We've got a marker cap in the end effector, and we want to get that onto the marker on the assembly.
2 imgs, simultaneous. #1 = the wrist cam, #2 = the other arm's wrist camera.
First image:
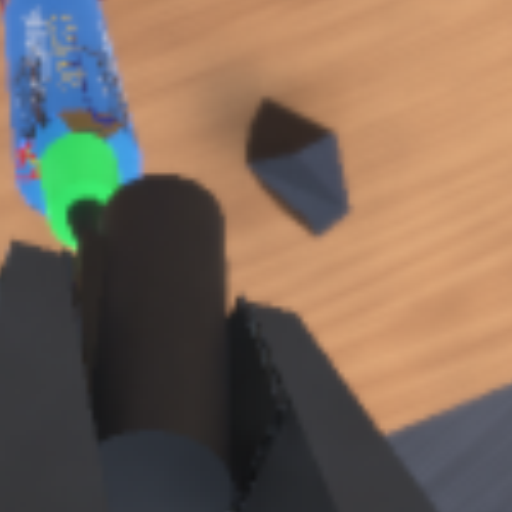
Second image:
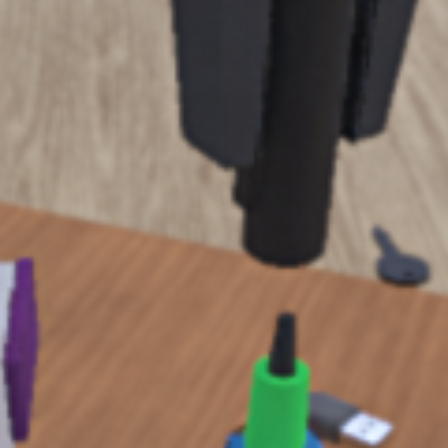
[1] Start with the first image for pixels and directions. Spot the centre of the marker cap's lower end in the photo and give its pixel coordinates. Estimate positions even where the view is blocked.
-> (161, 227)

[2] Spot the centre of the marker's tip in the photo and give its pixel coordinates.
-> (92, 250)

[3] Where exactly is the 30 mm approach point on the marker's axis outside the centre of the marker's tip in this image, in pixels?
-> (113, 371)

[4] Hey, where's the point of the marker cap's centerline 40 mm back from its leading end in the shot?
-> (152, 430)

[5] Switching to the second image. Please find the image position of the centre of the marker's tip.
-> (287, 316)

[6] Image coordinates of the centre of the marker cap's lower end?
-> (283, 243)

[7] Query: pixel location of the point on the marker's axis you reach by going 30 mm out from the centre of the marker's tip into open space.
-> (303, 151)

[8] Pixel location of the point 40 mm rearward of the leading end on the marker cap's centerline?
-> (303, 30)

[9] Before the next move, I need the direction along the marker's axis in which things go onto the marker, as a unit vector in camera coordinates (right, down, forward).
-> [-0.05, 0.84, 0.54]

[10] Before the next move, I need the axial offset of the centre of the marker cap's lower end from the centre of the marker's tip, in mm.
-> 8.5 mm

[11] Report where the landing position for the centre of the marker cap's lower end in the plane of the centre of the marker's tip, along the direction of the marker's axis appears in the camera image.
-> (279, 287)

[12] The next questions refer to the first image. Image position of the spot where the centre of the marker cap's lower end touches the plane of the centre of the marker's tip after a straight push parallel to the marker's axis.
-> (153, 198)

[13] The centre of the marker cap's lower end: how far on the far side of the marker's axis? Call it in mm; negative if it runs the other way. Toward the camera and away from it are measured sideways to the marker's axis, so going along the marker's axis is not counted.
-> -5.2

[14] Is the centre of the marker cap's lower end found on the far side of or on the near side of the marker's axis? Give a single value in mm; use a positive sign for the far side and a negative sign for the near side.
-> -5.2

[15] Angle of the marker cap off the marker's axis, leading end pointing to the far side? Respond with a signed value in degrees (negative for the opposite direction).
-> -3.1

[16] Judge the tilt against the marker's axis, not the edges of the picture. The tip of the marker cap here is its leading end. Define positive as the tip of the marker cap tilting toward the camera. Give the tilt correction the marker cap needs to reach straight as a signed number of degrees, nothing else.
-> -3.1

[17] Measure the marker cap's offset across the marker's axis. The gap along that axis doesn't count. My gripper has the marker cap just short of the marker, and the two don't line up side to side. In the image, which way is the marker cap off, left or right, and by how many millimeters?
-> Right, 8.5 mm

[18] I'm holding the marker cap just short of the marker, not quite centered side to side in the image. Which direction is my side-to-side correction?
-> Leftward.

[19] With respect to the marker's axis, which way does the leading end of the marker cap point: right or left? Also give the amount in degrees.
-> Right, 8.1°

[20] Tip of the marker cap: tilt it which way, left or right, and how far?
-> 8.1° to the left
